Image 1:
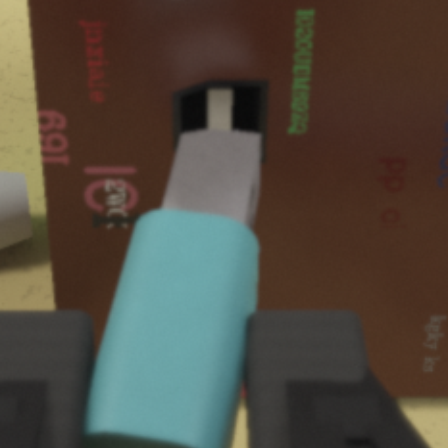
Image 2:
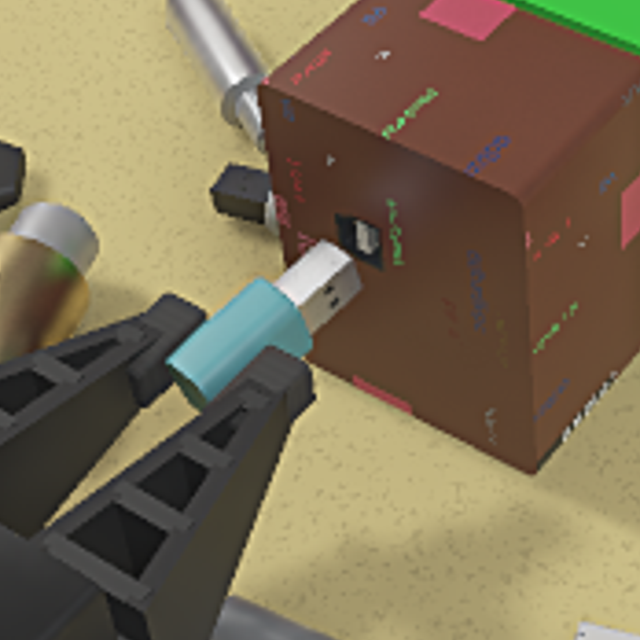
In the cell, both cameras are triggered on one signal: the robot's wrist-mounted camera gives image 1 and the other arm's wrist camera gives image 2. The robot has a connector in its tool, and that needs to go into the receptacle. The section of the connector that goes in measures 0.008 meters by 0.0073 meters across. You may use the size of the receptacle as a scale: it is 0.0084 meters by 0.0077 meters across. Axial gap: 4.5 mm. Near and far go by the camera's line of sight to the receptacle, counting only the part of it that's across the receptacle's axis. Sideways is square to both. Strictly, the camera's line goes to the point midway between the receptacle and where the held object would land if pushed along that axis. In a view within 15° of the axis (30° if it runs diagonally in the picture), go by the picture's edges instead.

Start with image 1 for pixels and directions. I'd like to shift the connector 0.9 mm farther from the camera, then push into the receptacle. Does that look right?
No. That move goes the wrong way. Swing the connector's tail end 11° right and 11° closer to the camera, pivoting on its tip. Shift the connector 0.9 mm closer to the camera. Then guide it straight in.
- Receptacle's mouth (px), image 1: (219, 122)
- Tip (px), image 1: (221, 157)
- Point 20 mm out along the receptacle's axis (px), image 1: (224, 265)
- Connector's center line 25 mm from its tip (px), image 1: (167, 400)
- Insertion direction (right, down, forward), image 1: [0.00, -0.48, 0.88]
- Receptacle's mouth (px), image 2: (359, 240)
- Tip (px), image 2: (342, 261)
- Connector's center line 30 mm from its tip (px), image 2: (200, 388)
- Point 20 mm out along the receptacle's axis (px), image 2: (278, 318)
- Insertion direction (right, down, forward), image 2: [0.55, -0.57, 0.61]
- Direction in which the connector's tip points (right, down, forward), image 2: [0.68, -0.62, 0.39]
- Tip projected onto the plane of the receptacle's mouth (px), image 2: (360, 244)
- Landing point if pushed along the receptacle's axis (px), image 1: (220, 129)
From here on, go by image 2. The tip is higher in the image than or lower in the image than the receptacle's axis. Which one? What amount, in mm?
Lower, 0.6 mm
